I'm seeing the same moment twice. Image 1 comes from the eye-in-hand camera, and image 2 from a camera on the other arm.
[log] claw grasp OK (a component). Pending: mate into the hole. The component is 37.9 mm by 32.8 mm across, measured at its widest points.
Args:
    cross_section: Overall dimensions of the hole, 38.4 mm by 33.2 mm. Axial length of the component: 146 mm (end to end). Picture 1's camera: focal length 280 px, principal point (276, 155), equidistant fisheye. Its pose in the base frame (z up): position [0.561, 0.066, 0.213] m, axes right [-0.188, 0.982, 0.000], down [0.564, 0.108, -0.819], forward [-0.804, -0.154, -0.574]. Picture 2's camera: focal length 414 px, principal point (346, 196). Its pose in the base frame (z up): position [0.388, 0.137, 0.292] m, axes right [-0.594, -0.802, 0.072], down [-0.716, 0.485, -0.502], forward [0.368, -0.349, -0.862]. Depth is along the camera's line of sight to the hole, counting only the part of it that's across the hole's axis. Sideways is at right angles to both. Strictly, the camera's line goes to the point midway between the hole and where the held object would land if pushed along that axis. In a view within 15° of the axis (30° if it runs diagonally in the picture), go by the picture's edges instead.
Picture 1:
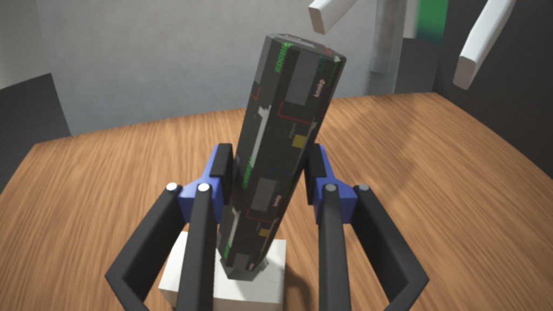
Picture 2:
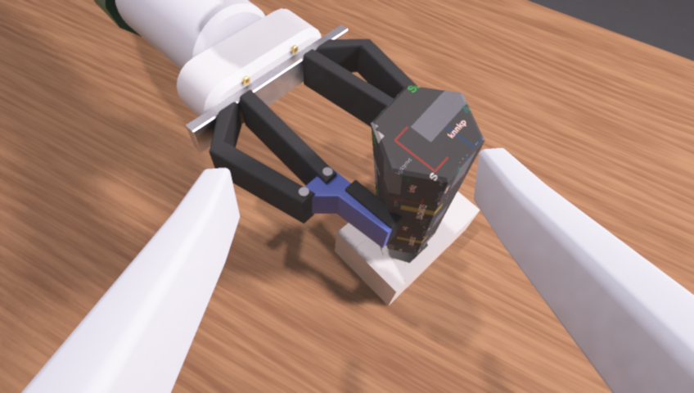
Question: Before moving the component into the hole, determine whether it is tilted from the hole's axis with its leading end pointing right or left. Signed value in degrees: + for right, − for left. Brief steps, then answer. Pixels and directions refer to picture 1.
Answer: Leading end at (240, 251)
50 mm back along its center line: (256, 202)
If it were straight, that would be at (233, 202)
The difference has a component of 22.9 px right
At about 1.67 px/mm, that's 22.9 / 1.67 = 13.7 mm
Its top leans asin(13.7 / 50) = 16° that way, so its leading end points left
=> -16
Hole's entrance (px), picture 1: (243, 262)
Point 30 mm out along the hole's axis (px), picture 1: (240, 237)
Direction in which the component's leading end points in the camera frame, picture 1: [-0.27, 0.81, 0.52]
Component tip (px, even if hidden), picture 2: (406, 228)
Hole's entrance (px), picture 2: (401, 237)
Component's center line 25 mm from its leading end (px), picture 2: (408, 218)
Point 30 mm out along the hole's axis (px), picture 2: (410, 217)
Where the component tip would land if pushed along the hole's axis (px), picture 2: (402, 236)
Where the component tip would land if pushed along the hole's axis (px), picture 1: (242, 261)
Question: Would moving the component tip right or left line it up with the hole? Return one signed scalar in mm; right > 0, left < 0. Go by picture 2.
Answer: -0.5
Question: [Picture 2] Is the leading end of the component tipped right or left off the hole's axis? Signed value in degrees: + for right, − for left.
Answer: 3
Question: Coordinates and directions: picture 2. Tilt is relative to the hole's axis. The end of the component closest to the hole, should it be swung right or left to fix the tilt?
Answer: It should be swung left.
